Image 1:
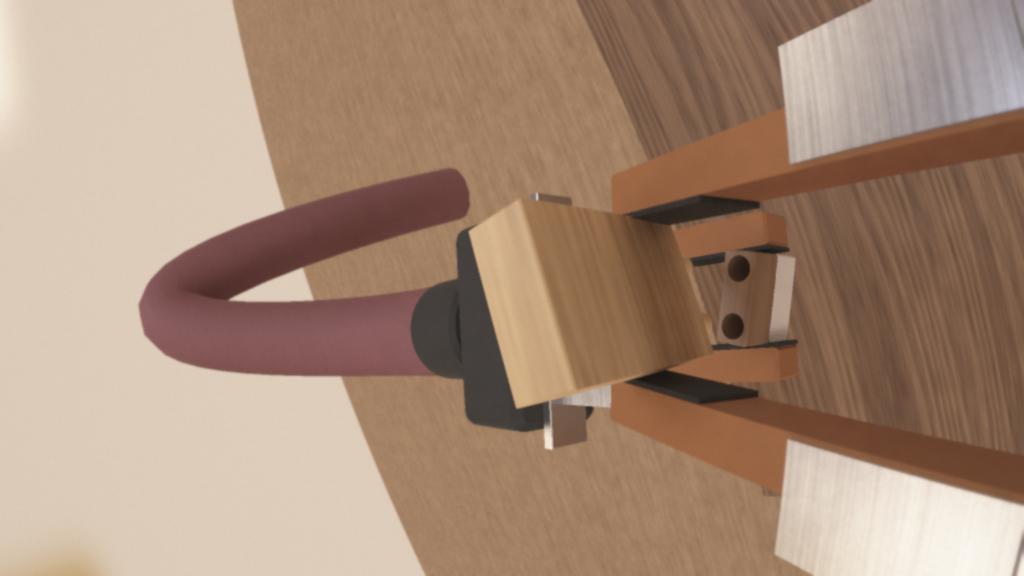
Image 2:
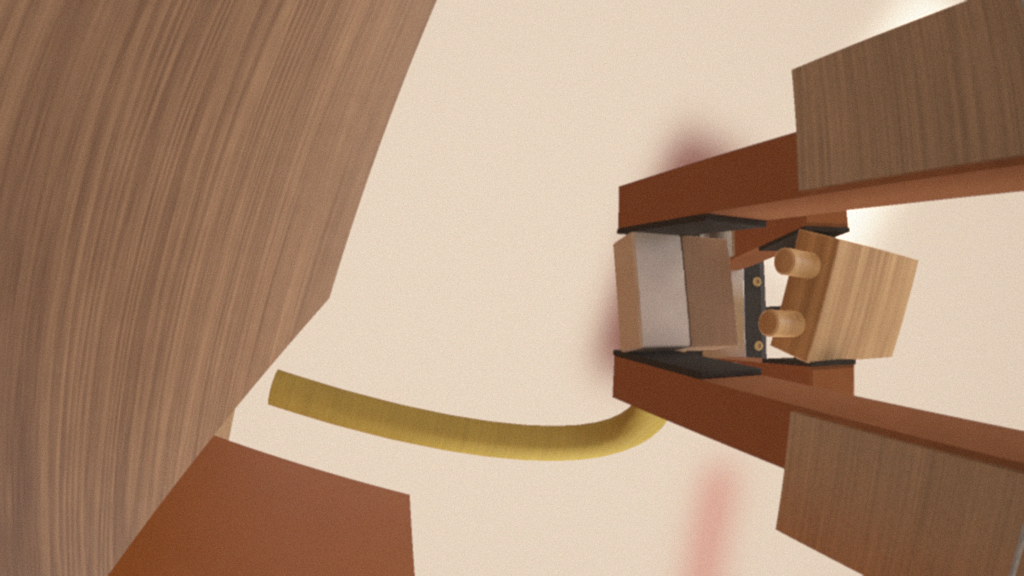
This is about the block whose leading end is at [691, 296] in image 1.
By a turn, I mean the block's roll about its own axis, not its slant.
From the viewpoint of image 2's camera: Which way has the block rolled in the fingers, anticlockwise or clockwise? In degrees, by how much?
Clockwise, 20 deg

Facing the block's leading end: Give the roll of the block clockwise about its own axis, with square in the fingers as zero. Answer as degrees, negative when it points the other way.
20

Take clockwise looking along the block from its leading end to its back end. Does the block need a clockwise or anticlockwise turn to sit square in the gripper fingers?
Anticlockwise

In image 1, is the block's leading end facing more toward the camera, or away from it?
Away
